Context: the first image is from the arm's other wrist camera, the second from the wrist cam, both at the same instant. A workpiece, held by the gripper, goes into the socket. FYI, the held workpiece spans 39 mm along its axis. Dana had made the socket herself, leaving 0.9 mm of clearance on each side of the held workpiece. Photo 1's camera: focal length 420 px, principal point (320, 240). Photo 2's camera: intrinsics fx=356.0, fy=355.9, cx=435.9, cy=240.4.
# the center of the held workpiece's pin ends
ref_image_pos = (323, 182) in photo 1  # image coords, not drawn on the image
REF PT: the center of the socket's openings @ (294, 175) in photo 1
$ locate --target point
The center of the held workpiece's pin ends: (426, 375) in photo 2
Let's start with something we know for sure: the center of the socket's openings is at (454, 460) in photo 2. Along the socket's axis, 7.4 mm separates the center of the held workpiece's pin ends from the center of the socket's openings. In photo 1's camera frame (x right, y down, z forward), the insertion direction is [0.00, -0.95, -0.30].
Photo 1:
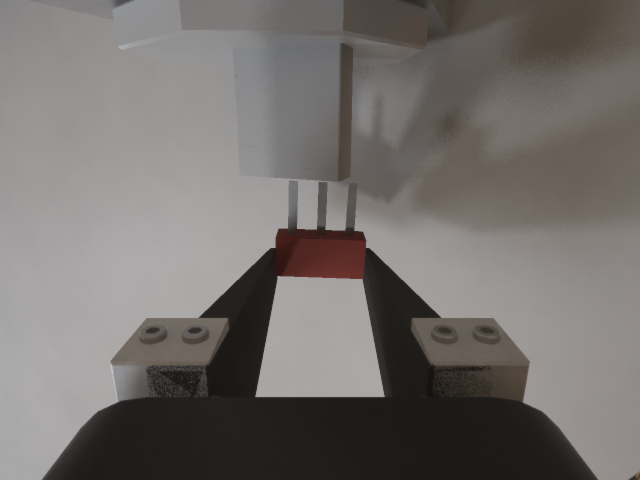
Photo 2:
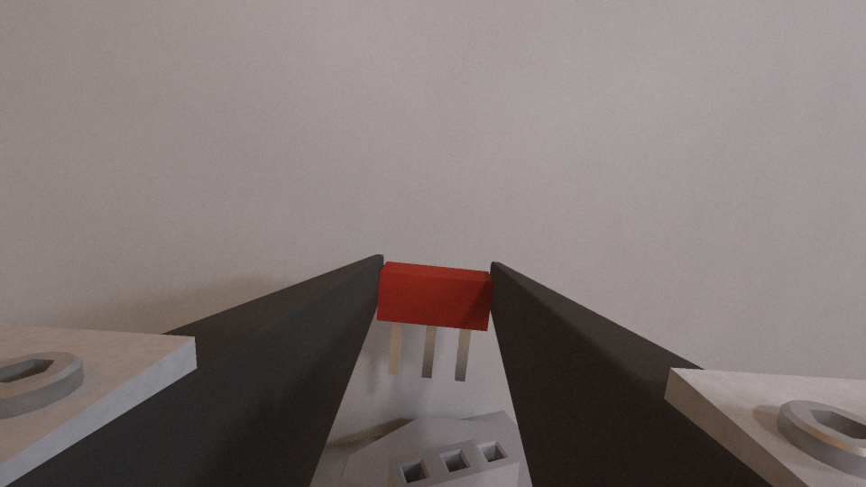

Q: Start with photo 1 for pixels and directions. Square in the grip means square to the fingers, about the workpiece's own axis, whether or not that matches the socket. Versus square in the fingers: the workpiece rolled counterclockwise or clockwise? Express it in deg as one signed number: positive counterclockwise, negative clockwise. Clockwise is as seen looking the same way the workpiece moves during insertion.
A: 0
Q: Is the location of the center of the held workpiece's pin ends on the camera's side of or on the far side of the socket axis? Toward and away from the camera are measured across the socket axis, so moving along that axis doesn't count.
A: far side
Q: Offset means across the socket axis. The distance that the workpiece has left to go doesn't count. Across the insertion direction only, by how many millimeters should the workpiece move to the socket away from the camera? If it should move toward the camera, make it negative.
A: -29.9 mm
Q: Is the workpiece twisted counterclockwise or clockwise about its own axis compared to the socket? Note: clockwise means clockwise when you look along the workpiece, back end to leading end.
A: clockwise
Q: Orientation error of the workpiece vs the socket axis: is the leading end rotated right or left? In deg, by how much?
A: right, 2°
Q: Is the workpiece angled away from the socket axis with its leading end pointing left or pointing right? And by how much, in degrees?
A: right, 2°
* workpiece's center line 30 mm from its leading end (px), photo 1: (320, 252)
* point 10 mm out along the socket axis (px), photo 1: (295, 205)
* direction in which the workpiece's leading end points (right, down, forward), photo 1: [0.04, -0.95, -0.30]
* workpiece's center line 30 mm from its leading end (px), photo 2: (434, 296)
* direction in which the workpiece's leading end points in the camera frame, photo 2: [-0.10, 0.98, 0.18]
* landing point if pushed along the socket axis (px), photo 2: (425, 393)
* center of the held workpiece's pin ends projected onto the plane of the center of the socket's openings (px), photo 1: (323, 164)
